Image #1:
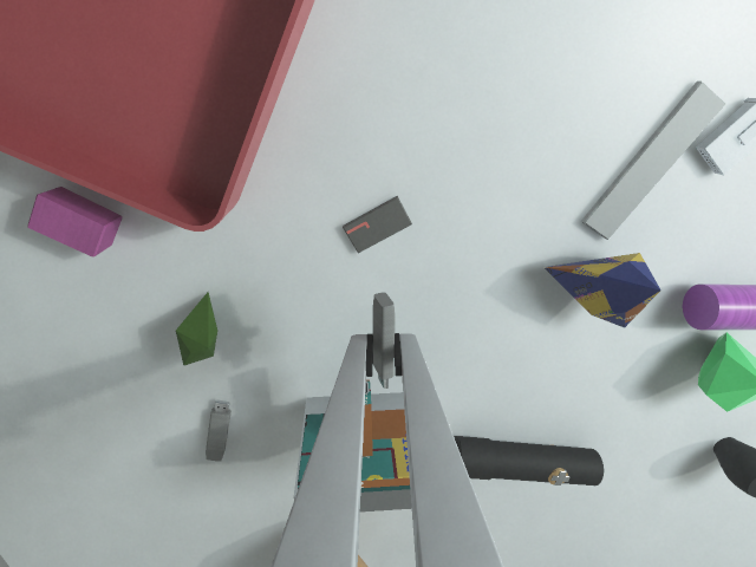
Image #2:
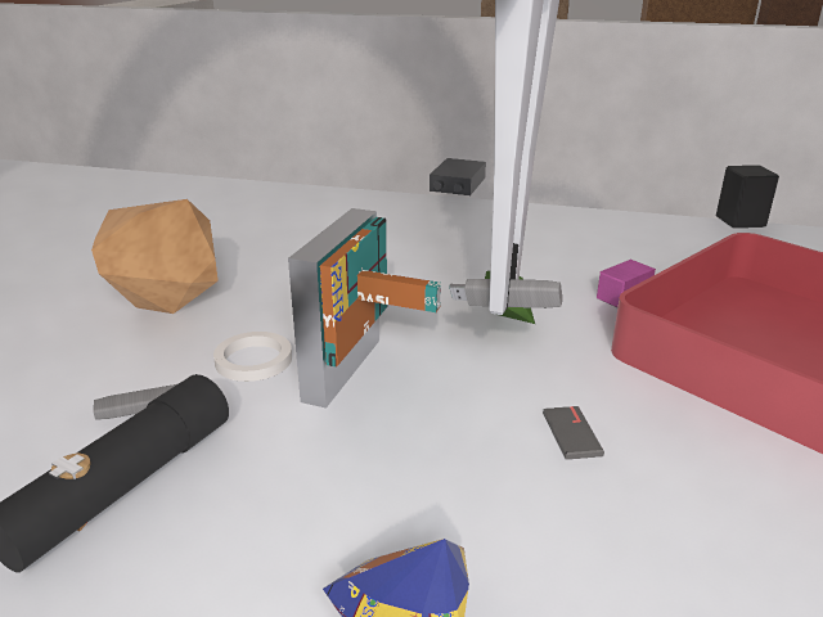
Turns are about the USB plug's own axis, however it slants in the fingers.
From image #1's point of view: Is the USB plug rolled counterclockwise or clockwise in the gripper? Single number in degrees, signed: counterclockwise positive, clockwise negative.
22
